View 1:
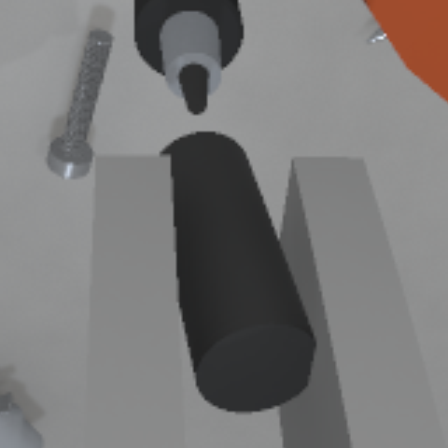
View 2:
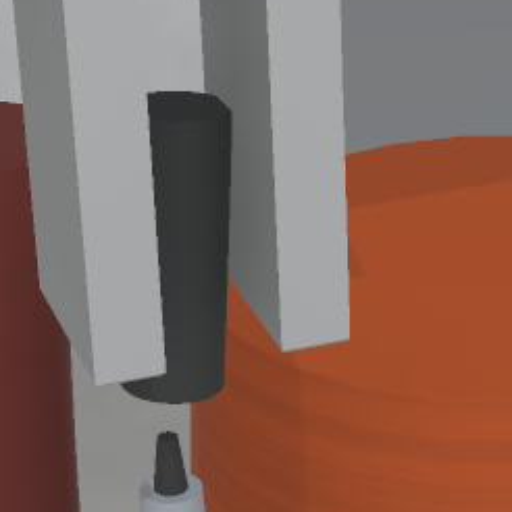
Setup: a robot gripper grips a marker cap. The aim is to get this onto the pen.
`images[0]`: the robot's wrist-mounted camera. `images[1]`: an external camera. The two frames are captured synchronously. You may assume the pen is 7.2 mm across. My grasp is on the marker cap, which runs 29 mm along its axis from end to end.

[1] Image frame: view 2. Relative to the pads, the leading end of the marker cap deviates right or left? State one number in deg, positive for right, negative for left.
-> -6
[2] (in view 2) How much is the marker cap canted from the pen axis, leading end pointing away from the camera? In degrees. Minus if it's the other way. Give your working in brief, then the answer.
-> If it were straight, the marker cap would be seen about 62° from end-on
It's seen about 68° from end-on
Its rear end leans 68 - 62 = 6° away from the camera, so its leading end points towards the camera
Final answer: -6
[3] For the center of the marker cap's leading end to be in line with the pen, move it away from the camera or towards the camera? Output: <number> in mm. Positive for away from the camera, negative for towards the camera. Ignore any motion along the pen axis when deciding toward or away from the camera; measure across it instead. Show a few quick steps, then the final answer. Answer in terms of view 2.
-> View 2: leading end at [172, 384], pen at [167, 436]
View 1: leading end at [200, 172], pen at [196, 106]
Let g be the gap along the axis, d the offset away from view 2's camera, and s the offset to the right in view 2
s ≈ 0.8 mm
In view 2 it looks 5.1 mm out along the axis: 0.87 g + 0.49 d = 5.1
In view 1 it looks 6.8 mm out along the axis: 0.57 g - 0.76 d + 0.31 s = 6.8
Solving: g = 7.5 mm, d = -3.0 mm
Final answer: +3.0
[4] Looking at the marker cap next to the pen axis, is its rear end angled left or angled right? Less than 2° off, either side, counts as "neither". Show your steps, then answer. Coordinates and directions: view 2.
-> Leading end at [172, 384]
20 mm back along its center line: [176, 192]
If it were straight, that would be at [159, 200]
The difference has a component of 17.3 px right
At about 10.48 px/mm, that's 17.3 / 10.48 = 1.7 mm
Its rear end leans asin(1.7 / 20) = 5° that way, so its leading end points left
Final answer: Right
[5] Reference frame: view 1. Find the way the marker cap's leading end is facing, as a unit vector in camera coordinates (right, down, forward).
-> [-0.10, -0.53, 0.84]
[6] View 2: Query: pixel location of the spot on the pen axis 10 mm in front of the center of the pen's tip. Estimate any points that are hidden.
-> [161, 349]
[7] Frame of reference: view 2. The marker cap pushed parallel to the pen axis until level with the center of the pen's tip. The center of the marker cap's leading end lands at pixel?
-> [176, 450]
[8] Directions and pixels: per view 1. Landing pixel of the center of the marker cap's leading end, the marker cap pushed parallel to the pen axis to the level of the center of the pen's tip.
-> [196, 129]
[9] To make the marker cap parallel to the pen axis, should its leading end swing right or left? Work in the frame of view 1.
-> Right
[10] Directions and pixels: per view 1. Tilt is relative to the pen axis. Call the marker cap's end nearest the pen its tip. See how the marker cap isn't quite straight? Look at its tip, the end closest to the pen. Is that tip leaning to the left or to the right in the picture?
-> Left
